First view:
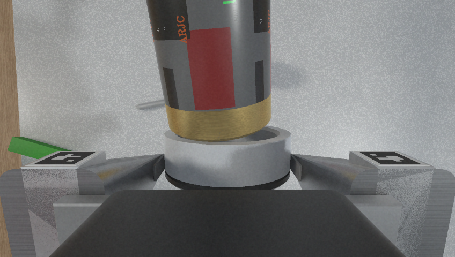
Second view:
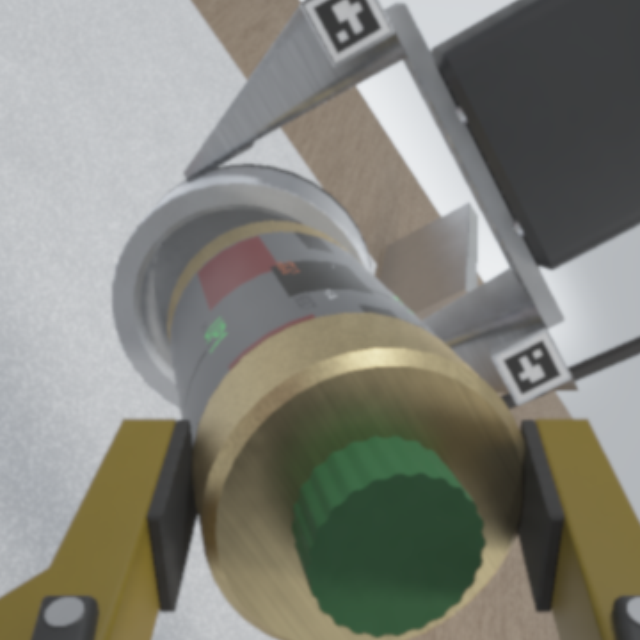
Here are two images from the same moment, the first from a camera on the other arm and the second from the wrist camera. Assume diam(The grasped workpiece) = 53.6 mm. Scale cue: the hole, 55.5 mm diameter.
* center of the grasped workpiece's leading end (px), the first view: (220, 121)
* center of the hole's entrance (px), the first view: (227, 131)
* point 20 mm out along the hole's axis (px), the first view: (227, 96)
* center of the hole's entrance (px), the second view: (242, 310)
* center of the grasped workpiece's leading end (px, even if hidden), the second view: (271, 320)
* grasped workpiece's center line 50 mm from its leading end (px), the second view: (310, 392)
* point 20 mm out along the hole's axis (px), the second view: (233, 339)
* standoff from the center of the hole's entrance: 6.9 mm
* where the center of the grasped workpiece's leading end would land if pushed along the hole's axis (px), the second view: (273, 310)
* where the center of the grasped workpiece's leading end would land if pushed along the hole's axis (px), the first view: (220, 133)

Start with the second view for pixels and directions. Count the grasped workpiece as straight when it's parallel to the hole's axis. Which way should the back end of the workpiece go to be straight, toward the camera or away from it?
Away from the camera, by 8°.

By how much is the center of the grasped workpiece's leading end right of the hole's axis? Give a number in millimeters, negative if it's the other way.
+7.9

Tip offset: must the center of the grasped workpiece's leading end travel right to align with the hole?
no

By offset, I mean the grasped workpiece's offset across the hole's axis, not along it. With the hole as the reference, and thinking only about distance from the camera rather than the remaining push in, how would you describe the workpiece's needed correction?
Further from the camera

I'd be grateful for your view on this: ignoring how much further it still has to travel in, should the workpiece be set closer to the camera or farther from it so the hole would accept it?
farther

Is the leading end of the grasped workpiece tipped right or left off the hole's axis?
left
